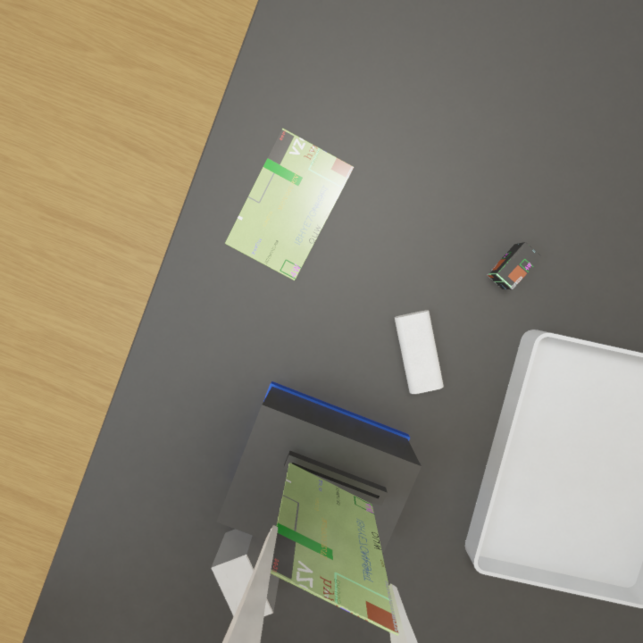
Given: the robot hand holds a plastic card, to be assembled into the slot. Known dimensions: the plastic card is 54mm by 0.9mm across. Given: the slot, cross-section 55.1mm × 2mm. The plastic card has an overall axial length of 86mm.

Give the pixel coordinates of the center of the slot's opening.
[335, 480]
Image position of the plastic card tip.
[330, 484]
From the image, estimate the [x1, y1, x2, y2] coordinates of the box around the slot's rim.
[291, 462, 379, 498]
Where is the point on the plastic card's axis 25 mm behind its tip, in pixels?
[331, 508]
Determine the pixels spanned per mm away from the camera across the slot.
1.6
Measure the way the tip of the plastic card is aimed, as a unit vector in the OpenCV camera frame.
[0.01, -0.10, 0.99]
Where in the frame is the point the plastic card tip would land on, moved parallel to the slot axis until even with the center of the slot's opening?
[330, 482]
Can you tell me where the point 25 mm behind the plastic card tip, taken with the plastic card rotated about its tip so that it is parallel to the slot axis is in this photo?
[331, 508]
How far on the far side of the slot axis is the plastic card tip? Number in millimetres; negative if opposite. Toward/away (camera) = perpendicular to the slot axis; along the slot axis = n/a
+1
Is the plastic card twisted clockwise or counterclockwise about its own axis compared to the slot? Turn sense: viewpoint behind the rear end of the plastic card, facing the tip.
clockwise
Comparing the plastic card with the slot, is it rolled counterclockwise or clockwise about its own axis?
clockwise
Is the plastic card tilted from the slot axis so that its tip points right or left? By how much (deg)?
0 deg
